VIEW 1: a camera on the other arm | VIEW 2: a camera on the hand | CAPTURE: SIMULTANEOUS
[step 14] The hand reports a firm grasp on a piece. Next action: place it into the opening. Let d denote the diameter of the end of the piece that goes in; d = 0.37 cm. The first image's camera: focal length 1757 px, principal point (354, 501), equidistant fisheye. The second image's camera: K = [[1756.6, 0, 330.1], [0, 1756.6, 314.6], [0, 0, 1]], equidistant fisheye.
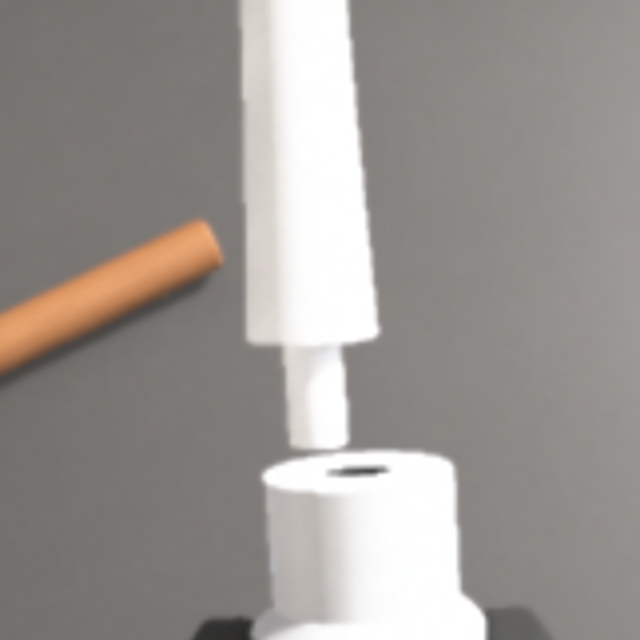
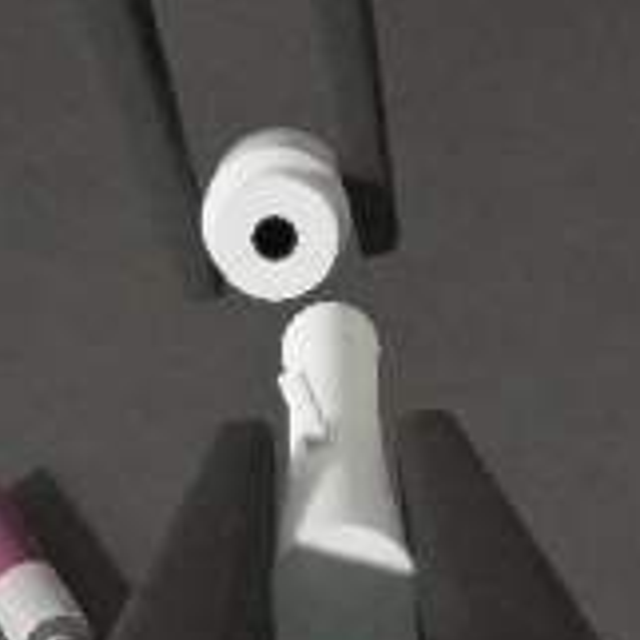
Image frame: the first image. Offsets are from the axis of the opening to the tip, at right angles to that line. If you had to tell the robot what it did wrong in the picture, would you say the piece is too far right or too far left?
I'd say it's too far left.

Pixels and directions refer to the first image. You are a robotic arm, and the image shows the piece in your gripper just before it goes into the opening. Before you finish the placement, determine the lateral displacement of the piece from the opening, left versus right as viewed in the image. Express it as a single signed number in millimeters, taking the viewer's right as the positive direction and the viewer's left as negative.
-2.5 mm

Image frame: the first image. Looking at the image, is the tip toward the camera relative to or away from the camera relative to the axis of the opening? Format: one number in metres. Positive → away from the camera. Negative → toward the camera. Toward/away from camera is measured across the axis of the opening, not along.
0.0098

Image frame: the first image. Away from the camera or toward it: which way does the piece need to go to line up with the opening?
toward
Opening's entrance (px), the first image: (358, 471)
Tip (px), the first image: (317, 443)
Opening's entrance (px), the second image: (274, 238)
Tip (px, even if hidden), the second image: (330, 331)
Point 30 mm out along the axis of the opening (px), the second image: (267, 307)
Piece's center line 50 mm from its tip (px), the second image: (338, 501)
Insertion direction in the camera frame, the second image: [-0.01, -0.22, 0.98]
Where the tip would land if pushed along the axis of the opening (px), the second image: (330, 330)
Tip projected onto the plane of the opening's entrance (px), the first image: (317, 445)
